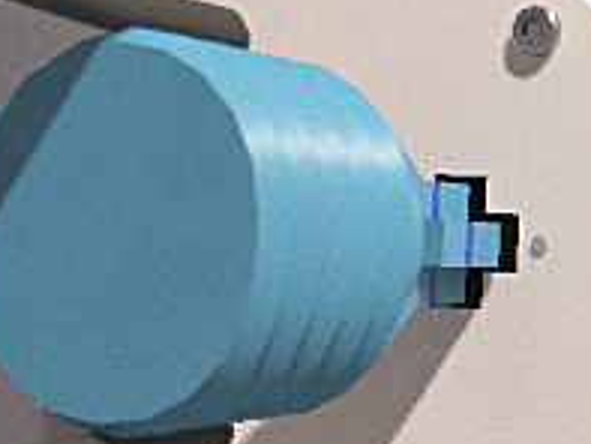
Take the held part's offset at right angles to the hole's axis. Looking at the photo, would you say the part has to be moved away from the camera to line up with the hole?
No

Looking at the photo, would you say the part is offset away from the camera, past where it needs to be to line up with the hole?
Yes
